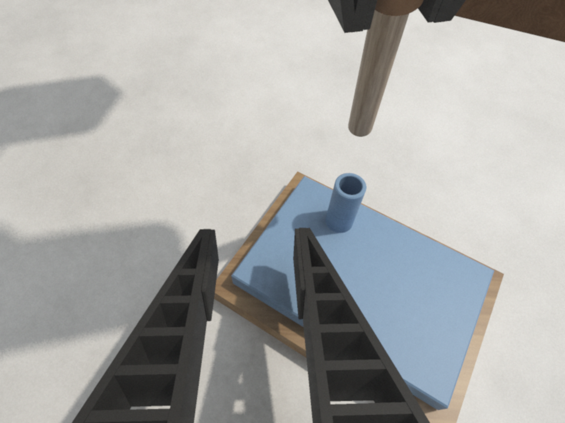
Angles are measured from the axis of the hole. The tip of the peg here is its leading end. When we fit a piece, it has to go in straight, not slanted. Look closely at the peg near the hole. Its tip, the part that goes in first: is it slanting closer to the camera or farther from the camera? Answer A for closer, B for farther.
B

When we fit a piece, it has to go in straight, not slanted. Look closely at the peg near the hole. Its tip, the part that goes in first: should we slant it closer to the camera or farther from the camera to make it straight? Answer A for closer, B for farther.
A

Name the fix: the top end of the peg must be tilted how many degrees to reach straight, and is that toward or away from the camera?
13 degrees away from the camera

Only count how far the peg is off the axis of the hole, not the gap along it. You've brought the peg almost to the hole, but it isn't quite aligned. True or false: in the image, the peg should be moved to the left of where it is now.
False

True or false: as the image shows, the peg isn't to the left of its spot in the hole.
False

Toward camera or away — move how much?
4.1 mm toward the camera.
